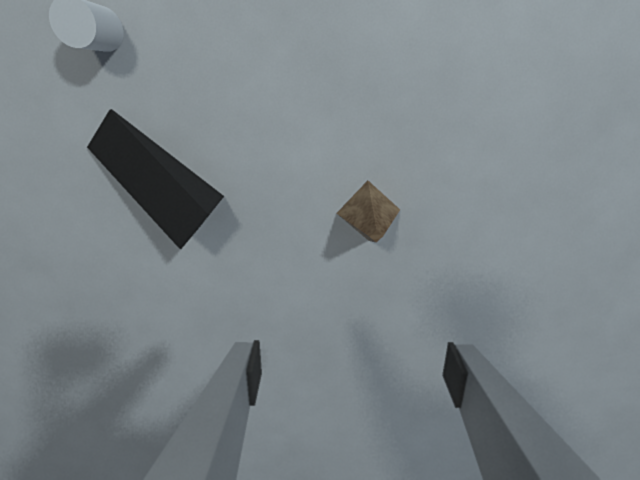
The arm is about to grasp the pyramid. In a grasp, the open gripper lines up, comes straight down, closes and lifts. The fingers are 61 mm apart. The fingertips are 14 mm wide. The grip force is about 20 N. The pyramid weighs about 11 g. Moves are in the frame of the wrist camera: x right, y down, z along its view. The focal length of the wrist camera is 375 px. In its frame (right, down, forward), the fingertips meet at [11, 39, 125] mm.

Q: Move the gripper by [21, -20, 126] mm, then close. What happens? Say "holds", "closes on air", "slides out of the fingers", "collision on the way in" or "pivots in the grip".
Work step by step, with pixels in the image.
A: Open fingertips: [322, 268] and [413, 269]
Their height above the table: 26 mm
Way in: clear.
Between the pads: nothing. They close 13 mm to the side of it.
Answer: closes on air

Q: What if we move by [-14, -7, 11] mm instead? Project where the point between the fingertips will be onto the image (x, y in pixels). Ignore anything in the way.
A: [312, 327]

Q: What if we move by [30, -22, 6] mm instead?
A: [437, 288]

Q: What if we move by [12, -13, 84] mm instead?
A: [360, 286]

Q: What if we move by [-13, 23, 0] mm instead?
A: [314, 427]
